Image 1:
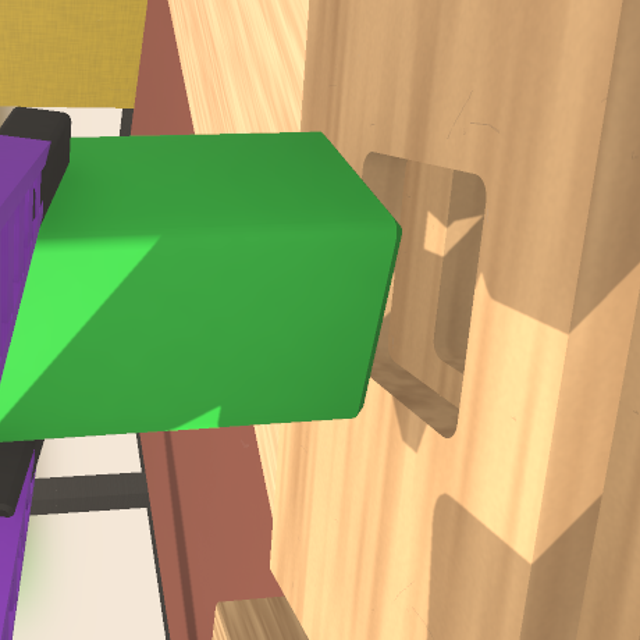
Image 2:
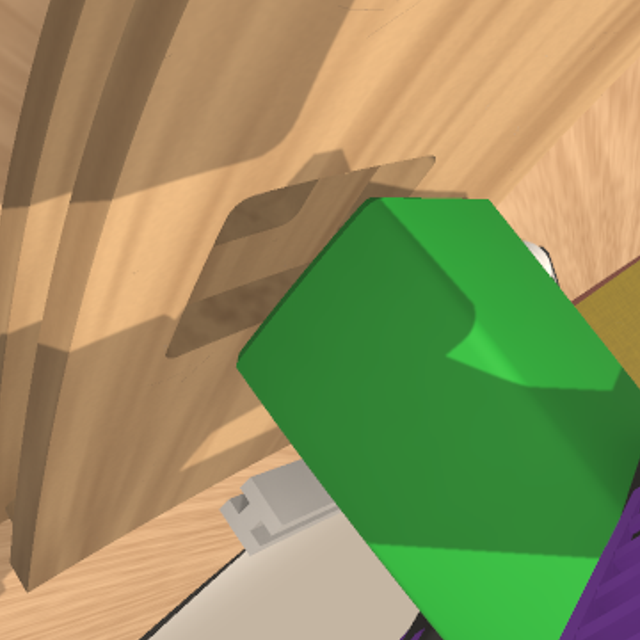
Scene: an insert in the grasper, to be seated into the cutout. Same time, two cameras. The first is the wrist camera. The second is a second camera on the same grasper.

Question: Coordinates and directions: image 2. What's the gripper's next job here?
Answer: Tilt the insert's rear end 3° left, pivoting on its tip. Twist it 17° counterclockwise, as seen from its rear end. Move the insert 5.6 mm left and 5.0 mm toward the camera. Then push it straight in.
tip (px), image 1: [344, 269]
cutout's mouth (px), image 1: [404, 283]
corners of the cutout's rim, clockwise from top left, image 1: [364, 149], [489, 177], [454, 446], [345, 357]
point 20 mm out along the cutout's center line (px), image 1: [254, 286]
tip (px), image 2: [361, 271]
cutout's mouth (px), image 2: [296, 255]
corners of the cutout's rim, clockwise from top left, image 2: [235, 199], [443, 152], [339, 293], [161, 363]
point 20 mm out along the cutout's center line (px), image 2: [382, 384]
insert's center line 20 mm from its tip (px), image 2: [453, 391]
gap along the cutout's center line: 5.0 mm
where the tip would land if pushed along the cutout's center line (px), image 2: [341, 241]
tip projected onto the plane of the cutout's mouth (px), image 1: [378, 269]
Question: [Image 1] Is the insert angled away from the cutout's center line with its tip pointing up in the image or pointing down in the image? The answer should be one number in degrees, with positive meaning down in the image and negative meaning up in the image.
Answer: -1
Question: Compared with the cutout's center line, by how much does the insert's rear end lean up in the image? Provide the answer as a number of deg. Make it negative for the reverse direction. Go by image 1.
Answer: -1
